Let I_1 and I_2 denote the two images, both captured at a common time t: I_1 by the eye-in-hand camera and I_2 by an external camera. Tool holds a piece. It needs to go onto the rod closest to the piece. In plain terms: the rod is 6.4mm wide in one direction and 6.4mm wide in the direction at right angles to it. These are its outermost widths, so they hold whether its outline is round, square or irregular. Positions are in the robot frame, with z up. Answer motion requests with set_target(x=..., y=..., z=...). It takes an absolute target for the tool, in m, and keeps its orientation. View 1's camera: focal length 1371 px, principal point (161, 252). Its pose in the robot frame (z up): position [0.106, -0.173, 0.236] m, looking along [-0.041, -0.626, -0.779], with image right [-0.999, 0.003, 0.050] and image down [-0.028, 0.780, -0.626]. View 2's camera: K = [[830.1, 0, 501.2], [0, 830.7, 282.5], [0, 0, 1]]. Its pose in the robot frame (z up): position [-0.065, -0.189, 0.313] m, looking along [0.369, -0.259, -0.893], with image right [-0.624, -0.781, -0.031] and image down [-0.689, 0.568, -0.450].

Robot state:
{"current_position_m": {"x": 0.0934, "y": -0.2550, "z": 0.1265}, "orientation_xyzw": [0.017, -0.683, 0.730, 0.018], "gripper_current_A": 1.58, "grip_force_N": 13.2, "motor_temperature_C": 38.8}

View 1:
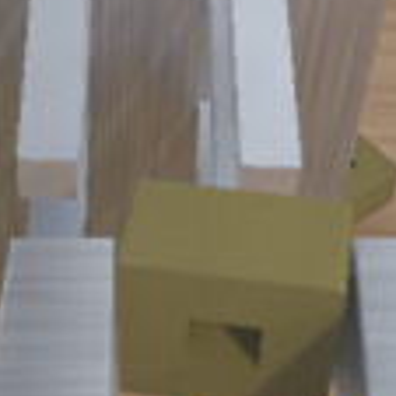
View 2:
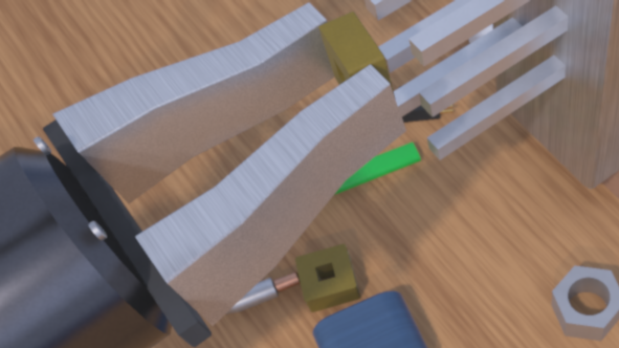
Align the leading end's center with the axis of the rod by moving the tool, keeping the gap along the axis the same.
set_target(x=0.0895, y=-0.2550, z=0.1248)
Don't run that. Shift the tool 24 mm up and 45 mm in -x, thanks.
set_target(x=0.0484, y=-0.2550, z=0.1505)
